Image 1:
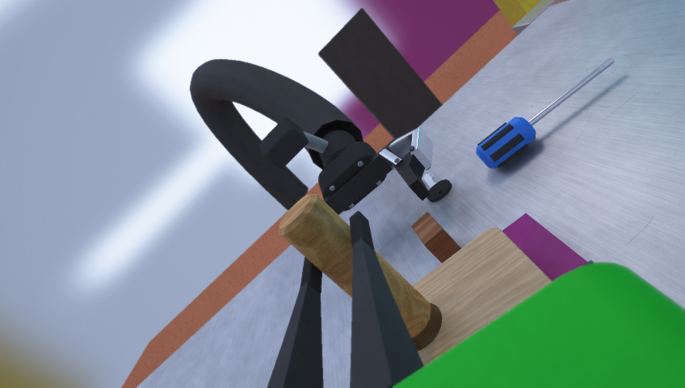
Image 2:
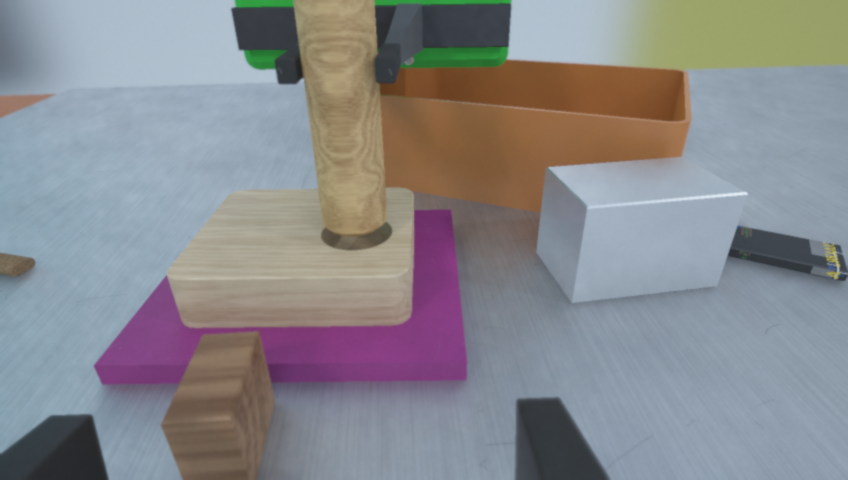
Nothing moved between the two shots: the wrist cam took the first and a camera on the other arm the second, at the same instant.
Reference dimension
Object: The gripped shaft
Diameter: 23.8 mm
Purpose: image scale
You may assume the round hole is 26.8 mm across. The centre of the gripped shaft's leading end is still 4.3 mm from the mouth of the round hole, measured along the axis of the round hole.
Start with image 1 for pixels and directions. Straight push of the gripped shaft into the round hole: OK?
Yes. It's lined up and straight, so push it straight in.
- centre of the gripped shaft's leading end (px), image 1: (413, 319)
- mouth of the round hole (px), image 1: (419, 326)
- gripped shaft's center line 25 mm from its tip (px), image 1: (380, 289)
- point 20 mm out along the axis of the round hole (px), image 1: (393, 302)
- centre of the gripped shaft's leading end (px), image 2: (355, 223)
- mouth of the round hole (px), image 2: (356, 232)
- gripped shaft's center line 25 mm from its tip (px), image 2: (349, 159)
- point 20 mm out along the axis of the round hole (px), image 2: (352, 183)
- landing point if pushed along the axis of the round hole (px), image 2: (356, 233)
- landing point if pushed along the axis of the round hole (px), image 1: (418, 324)
